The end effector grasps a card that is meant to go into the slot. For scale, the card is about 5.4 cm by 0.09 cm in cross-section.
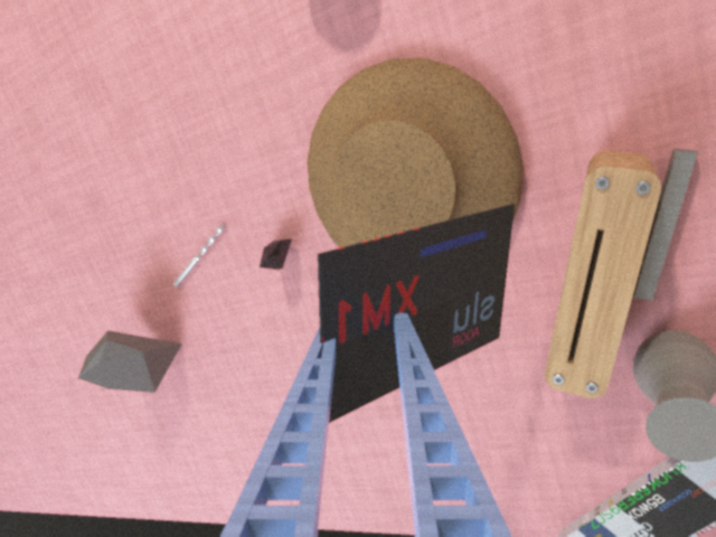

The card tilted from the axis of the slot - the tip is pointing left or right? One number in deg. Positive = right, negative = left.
+26
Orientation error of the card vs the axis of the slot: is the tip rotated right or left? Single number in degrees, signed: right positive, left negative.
+26
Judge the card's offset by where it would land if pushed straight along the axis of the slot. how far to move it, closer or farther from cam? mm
farther, 5.2 mm
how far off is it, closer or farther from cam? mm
closer, 5.2 mm
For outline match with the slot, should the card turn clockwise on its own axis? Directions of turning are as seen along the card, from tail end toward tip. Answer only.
yes
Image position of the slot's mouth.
x=584, y=300
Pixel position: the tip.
x=506, y=274
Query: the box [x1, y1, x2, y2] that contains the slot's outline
[567, 230, 604, 363]
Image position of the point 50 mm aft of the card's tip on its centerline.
x=412, y=310
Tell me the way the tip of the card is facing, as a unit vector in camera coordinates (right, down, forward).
[0.76, -0.24, 0.60]
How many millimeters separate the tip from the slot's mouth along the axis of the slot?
6.7 mm
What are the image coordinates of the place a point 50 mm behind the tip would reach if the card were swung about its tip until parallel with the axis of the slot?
x=478, y=331
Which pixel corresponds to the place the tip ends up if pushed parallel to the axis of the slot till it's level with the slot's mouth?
x=509, y=268
